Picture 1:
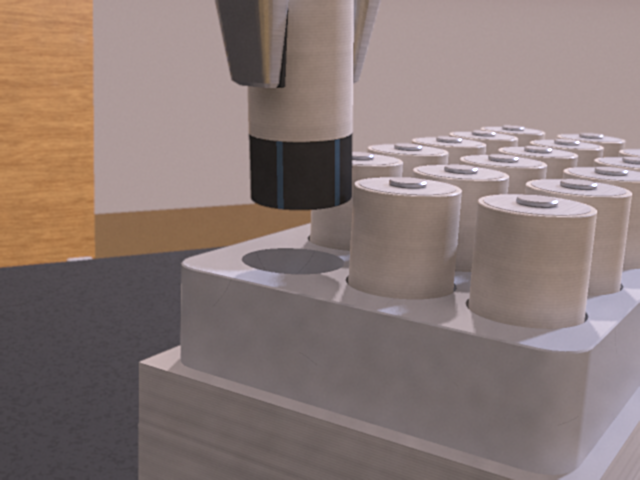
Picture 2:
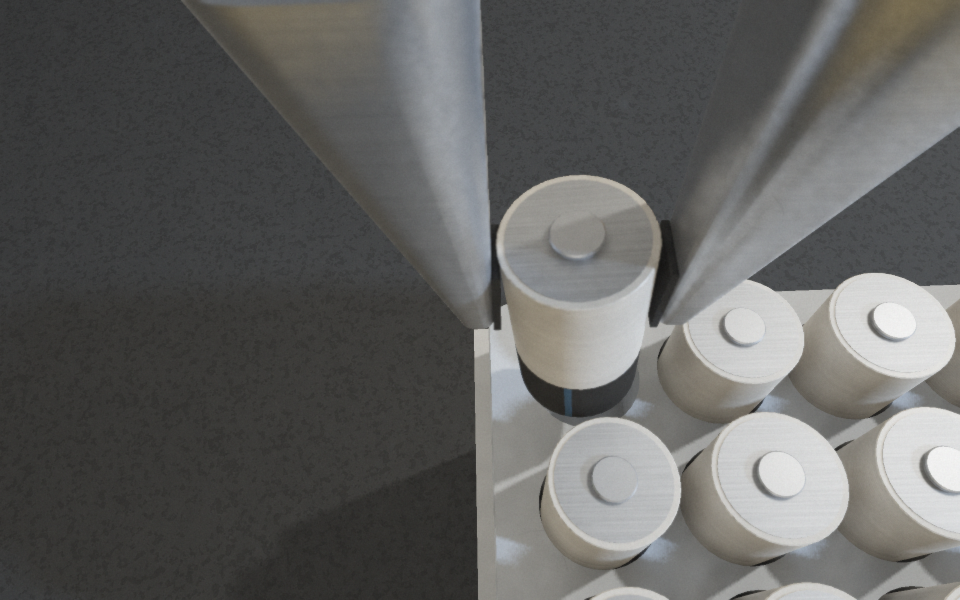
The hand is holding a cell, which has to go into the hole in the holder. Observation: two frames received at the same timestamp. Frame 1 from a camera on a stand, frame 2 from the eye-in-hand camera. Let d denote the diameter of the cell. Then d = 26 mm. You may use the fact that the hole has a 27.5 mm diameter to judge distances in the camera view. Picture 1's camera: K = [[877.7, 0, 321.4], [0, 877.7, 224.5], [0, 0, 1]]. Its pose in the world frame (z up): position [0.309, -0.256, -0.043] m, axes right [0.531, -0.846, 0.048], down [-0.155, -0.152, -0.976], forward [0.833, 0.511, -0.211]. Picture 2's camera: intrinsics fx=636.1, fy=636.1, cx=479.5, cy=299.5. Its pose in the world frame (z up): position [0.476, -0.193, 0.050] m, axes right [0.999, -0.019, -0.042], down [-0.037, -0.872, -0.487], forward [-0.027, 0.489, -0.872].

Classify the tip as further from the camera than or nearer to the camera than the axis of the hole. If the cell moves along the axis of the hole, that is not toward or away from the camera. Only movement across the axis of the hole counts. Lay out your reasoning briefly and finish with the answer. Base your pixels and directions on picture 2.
Picture 2: tip at (577, 362), hole at (584, 375)
Picture 1: tip at (301, 197), hole at (293, 260)
Let g be the gap along the axis, d the offset away from picture 2's camera, and s the offset to the right in picture 2
s ≈ -2.5 mm
In picture 2 it looks 2.3 mm out along the axis: 0.4 g + 0.92 d + 0.02 s = 2.3
In picture 1 it looks 16.1 mm out along the axis: 0.97 g + 0.2 d + 0.16 s = 16.1
Solving: g = 18.1 mm, d = -5.3 mm
Answer: Nearer
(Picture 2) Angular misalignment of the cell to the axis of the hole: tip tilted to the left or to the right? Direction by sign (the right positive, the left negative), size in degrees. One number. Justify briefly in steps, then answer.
Tip at (577, 362)
50 mm back along its center line: (577, 237)
If it were straight, that would be at (606, 236)
The difference has a component of 27.5 px to the left
At about 6.37 px/mm, that's 27.5 / 6.37 = 4.3 mm
Its back end leans asin(4.3 / 50) = 5° that way, so its tip points to the right
Answer: 5
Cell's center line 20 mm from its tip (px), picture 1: (300, 120)
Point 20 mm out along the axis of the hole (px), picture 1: (296, 186)
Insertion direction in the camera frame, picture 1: [-0.05, 0.98, 0.21]
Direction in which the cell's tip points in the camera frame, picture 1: [0.00, 0.96, 0.28]
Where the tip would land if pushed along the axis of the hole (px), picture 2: (570, 391)
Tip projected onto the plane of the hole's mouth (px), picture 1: (298, 266)
